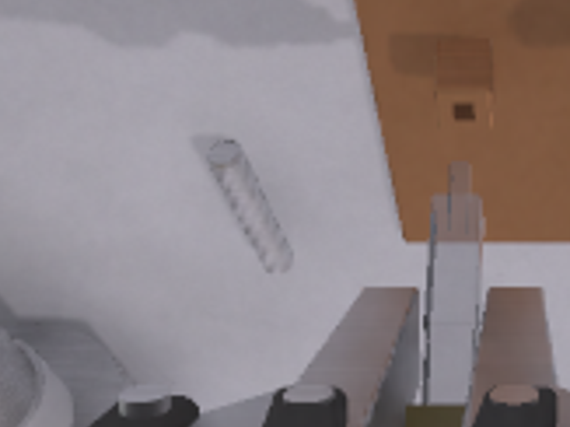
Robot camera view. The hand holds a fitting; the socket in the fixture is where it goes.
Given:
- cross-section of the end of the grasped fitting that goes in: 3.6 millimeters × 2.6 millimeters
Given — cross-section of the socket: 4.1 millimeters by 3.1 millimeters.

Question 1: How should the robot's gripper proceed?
It's lined up and straight, so slide it straight in.
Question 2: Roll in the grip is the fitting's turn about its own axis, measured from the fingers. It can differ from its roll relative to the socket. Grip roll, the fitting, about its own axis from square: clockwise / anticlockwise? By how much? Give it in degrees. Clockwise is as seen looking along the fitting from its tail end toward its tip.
Can't tell exactly from this view: somewhere between 21° clockwise and 32° anticlockwise. A closer look or another angle would help.
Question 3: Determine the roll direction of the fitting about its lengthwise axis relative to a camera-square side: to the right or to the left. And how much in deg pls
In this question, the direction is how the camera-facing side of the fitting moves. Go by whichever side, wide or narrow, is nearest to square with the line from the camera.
Hard to tell from this view: probably between 51° left and 3° right. I'd look again from closer, or from another side.
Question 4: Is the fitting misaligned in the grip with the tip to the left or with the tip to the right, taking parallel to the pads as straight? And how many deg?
0°
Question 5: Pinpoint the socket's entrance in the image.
[463, 111]
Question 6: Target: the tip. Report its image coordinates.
[460, 168]
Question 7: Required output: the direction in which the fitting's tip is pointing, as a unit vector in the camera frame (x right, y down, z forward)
[0.01, -0.83, 0.55]
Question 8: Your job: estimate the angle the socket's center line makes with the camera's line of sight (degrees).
53°
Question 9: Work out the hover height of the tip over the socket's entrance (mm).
9.8 mm
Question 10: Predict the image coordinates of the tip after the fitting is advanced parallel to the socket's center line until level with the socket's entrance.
[463, 111]
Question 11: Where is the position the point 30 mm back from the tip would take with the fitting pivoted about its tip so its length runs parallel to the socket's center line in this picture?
[449, 368]
